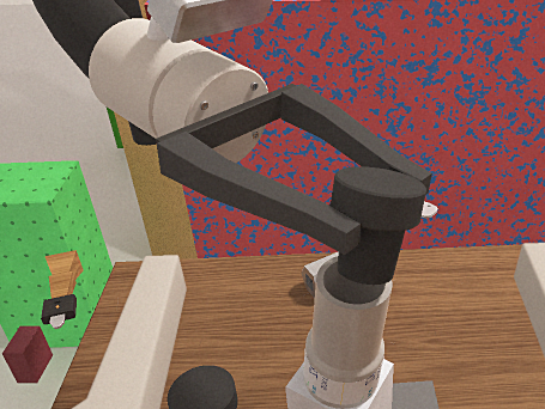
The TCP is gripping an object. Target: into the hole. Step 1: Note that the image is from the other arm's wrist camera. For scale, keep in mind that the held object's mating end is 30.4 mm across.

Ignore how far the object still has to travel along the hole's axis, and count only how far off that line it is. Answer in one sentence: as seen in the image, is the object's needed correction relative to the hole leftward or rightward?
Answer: Its needed correction is leftward.
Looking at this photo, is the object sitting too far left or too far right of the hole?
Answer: It's sitting too far right.
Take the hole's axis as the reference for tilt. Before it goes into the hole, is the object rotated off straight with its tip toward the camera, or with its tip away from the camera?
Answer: It's rotated with its tip toward the camera.
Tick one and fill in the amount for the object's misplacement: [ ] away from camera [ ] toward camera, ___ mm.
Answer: Toward camera, 3 mm
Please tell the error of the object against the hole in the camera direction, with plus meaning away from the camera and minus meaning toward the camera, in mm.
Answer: -3 mm
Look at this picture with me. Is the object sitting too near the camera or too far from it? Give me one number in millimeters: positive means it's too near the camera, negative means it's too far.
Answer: +3 mm
